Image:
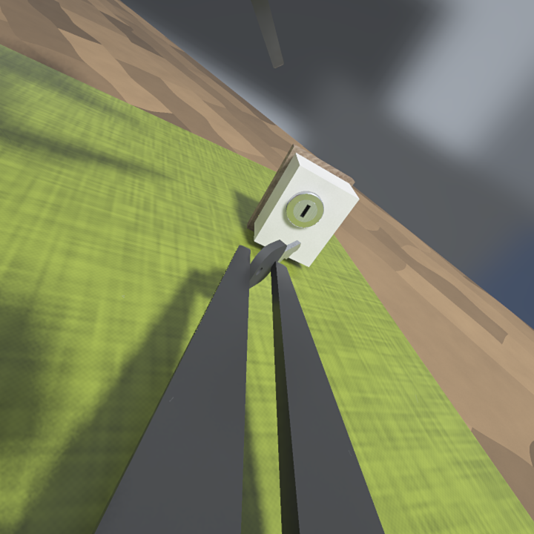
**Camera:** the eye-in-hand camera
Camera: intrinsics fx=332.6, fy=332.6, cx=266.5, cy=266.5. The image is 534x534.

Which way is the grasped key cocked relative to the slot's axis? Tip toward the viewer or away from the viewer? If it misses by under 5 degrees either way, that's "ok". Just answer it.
away
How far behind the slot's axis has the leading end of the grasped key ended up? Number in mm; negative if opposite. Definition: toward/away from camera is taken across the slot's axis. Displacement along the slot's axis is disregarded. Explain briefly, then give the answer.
Tip at (296, 246), slot at (305, 211)
Gap along the axis ≈ 43.5 mm
Pushed straight in, it lands at (290, 210)
Its miss has a component of 4.4 px toward the viewer
Scale that way ≈ 1.54 px/mm
Offset = 4.4 / 1.54 = 2.9 mm
Final answer: -2.9
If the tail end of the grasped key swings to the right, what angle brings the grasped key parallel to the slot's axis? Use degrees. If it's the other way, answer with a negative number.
23
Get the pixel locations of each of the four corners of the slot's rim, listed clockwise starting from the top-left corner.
(307, 204), (311, 206), (303, 217), (299, 215)
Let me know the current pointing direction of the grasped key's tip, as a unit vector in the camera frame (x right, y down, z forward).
[0.46, -0.26, 0.85]
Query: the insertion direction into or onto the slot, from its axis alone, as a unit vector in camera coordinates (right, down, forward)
[-0.02, -0.55, 0.84]
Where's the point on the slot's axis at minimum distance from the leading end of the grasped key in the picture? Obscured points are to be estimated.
(315, 247)
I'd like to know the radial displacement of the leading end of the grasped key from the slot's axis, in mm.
9.2 mm
